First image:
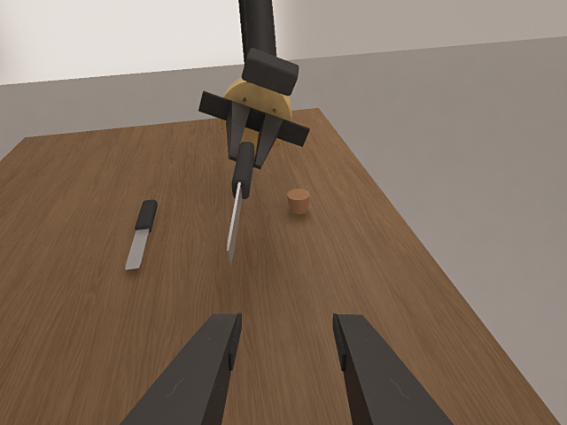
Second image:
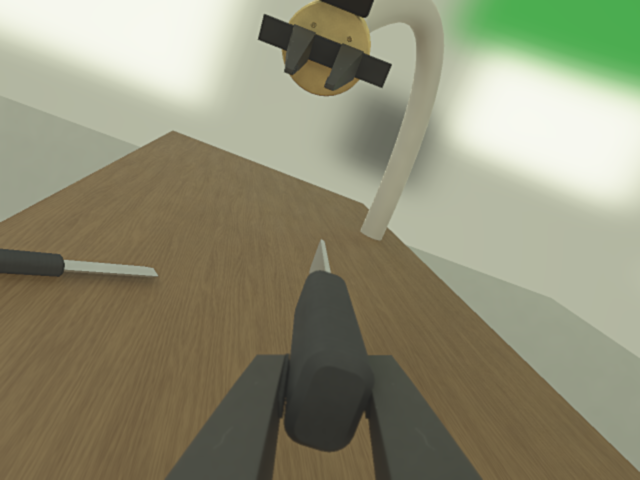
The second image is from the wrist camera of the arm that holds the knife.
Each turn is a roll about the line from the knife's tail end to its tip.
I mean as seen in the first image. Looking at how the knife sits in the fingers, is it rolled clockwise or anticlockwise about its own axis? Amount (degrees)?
20° anticlockwise

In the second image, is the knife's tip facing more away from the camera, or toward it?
away

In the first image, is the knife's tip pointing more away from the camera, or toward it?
toward

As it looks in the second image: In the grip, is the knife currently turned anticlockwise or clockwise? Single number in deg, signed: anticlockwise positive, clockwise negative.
-20
